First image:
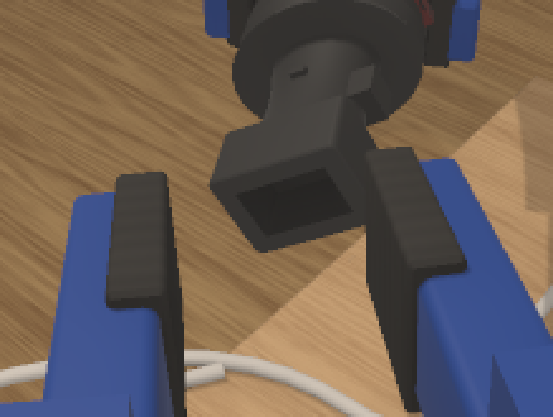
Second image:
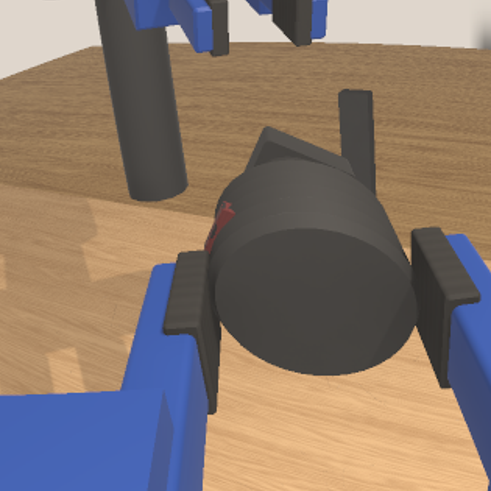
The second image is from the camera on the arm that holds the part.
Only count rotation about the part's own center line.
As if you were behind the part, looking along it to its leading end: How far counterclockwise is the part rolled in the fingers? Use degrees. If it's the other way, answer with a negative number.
-29
